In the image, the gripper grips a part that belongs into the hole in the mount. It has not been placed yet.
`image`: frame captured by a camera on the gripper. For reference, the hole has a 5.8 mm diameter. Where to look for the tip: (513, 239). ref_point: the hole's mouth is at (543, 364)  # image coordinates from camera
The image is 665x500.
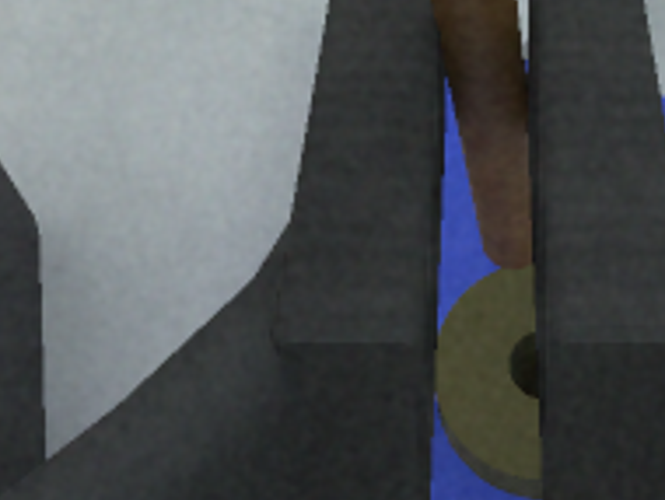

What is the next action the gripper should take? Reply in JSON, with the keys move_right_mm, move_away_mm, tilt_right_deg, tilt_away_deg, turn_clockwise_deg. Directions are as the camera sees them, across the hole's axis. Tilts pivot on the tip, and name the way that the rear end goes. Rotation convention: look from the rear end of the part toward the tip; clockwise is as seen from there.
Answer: {"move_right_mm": 2.2, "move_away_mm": -3.0, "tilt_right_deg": 3, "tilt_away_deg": 1, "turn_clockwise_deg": 0}

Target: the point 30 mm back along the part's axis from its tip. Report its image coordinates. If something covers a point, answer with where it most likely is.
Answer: (477, 20)

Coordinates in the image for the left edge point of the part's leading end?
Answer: (481, 240)

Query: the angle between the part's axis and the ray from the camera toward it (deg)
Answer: 25 deg

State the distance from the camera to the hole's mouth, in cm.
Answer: 12.2 cm

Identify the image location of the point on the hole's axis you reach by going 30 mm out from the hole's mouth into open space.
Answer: (544, 198)

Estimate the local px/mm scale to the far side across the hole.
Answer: 11.9

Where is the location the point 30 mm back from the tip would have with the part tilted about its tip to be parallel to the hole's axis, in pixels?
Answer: (505, 12)

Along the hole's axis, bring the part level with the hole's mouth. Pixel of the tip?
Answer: (517, 329)

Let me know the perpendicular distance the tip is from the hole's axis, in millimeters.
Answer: 3.7 mm
